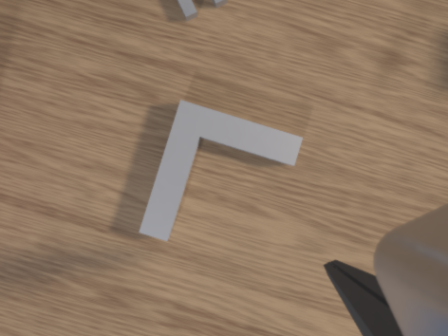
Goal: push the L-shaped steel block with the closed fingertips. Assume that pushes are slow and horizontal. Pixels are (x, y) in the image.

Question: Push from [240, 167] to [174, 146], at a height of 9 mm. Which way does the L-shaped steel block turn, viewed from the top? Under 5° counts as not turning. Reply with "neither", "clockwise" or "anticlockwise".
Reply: neither
